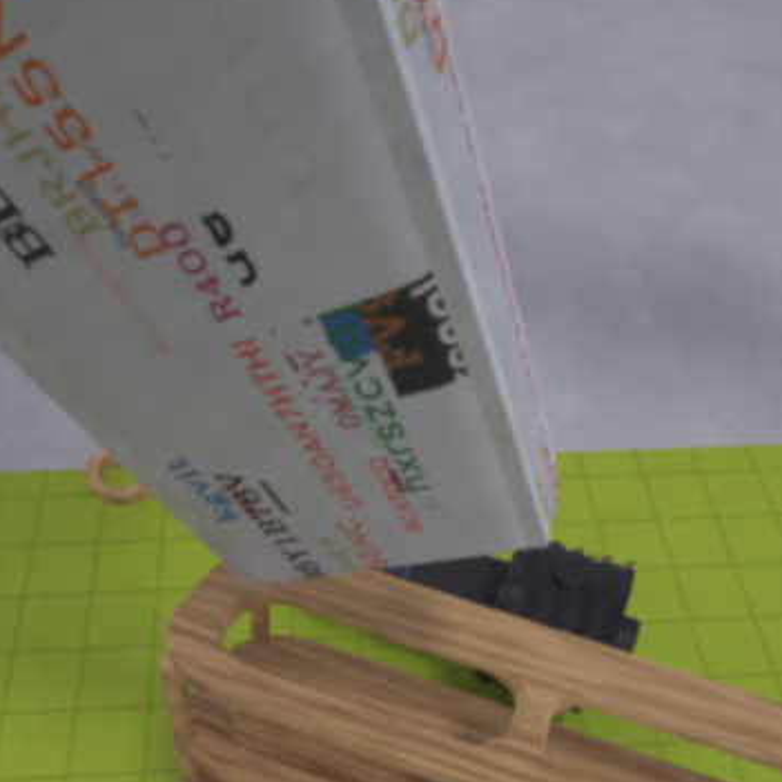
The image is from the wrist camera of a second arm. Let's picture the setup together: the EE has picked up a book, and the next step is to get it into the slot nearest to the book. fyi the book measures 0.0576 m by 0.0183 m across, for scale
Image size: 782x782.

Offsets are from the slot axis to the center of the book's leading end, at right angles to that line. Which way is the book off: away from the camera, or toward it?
away

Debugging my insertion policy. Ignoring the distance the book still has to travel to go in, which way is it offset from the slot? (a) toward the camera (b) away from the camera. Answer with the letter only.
b

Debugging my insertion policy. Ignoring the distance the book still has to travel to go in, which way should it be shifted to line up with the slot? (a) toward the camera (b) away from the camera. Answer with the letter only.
a

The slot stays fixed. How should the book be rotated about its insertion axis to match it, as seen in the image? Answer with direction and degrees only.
clockwise 8.0 degrees

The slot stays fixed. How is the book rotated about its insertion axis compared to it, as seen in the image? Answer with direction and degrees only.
counterclockwise 8.0 degrees

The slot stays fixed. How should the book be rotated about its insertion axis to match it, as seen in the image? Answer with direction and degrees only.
clockwise 8.0 degrees

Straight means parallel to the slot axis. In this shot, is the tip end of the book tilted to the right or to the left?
It's tilted to the right.

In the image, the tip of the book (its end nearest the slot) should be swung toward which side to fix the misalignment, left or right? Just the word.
left

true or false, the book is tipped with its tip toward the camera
false

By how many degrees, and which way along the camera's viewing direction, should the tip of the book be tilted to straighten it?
21.5° toward the camera

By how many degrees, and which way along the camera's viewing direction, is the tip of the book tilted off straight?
21.5° away from the camera
